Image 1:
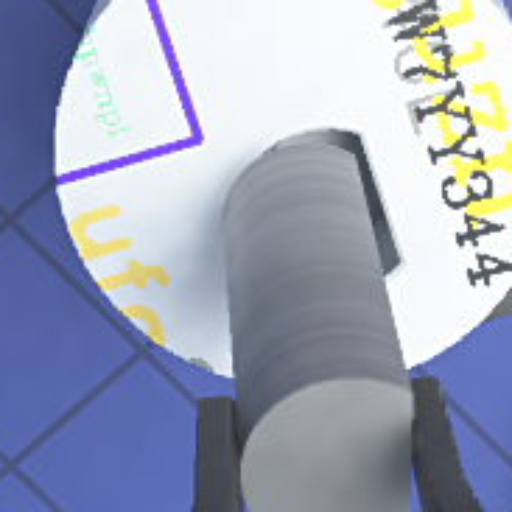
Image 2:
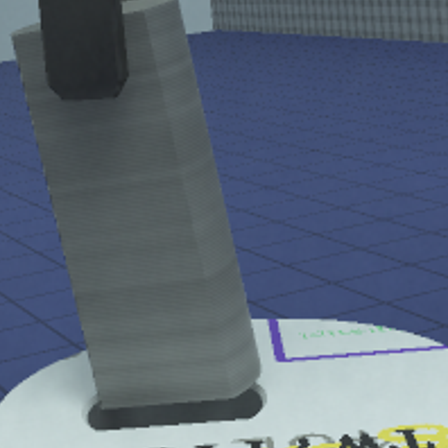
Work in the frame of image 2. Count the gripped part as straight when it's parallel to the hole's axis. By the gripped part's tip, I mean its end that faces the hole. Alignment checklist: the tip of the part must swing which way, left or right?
left
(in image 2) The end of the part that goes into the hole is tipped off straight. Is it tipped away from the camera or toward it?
away
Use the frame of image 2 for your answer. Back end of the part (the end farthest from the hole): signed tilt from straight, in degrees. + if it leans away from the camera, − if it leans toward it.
-2°
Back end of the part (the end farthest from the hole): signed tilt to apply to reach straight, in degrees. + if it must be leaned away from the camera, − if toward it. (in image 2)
2°
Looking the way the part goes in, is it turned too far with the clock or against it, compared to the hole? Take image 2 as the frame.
With it
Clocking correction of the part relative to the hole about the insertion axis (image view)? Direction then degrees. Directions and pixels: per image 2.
CCW 17 deg
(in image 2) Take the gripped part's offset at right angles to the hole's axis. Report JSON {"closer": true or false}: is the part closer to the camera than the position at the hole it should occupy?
{"closer": false}
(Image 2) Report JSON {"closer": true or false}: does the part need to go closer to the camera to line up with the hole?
{"closer": true}
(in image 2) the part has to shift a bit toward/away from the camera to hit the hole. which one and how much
toward, 3 mm
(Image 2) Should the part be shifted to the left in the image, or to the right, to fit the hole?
It should be shifted to the left.
